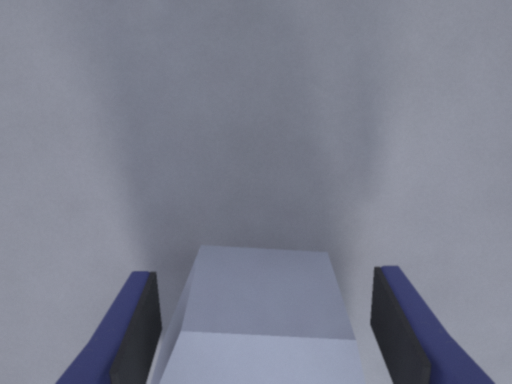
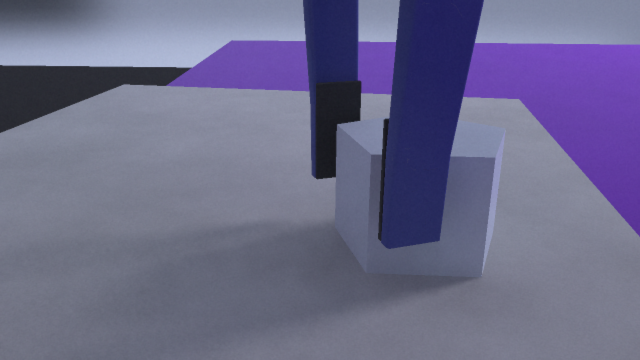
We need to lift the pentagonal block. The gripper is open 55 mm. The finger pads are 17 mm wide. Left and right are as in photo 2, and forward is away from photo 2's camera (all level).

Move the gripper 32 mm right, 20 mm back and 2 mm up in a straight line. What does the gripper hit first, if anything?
The pentagonal block
